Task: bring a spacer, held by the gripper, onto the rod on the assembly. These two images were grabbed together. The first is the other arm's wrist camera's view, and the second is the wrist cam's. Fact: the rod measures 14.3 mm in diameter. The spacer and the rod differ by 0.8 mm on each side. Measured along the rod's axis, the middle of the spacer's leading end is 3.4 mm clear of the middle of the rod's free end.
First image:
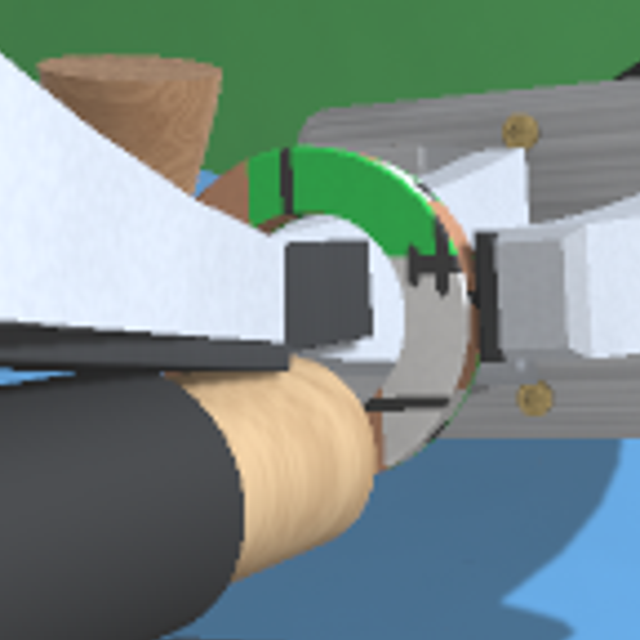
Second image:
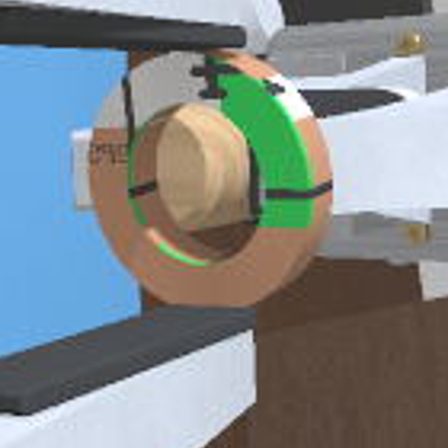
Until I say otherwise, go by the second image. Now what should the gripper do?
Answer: Swing the spacer's back end 7° up in the image and 4° toward the camera, pivoting on its leading end. Shift the spacer 1.3 mm up in the image and 9.5 mm away from the camera. Then slide it straight on.
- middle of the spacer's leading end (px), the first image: [304, 317]
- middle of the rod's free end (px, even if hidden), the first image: [296, 450]
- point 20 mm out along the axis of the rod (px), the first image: [409, 415]
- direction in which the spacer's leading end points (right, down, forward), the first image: [-0.28, 0.06, -0.96]
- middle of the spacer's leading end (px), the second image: [221, 174]
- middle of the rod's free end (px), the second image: [159, 169]
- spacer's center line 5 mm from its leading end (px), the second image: [193, 184]
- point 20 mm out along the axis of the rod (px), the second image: [38, 184]
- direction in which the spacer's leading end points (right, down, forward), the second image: [0.46, -0.14, 0.88]
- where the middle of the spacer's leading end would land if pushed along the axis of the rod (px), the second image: [237, 172]
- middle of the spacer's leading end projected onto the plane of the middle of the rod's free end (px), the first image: [283, 321]
